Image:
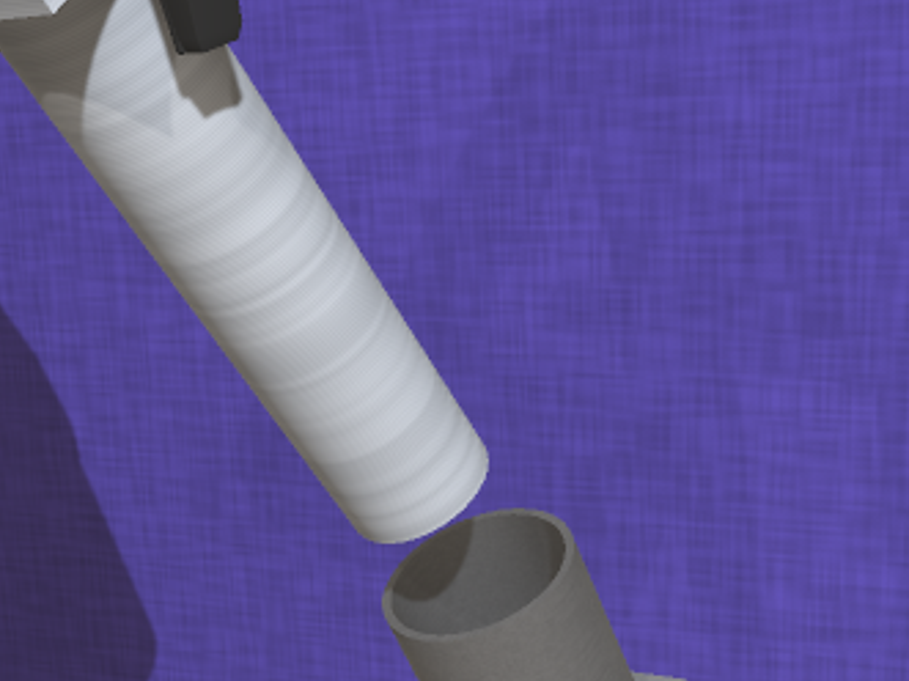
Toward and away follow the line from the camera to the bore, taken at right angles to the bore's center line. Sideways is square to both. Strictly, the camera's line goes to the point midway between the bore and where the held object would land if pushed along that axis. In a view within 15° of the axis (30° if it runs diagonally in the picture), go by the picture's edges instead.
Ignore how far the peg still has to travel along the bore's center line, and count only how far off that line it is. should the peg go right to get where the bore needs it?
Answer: yes

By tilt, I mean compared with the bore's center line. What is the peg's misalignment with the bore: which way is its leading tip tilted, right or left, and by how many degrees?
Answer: Right, 7 degrees

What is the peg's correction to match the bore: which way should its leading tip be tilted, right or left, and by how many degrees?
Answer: Left, 7 degrees

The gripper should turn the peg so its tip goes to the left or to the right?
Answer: So the tip goes to the left.

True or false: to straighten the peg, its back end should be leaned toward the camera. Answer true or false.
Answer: false

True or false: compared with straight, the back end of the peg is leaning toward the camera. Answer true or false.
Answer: true

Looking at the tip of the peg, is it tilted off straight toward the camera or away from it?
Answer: Away

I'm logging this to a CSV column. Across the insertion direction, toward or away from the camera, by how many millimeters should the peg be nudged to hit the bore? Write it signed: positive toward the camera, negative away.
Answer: 2.6

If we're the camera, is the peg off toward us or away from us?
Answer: away from us
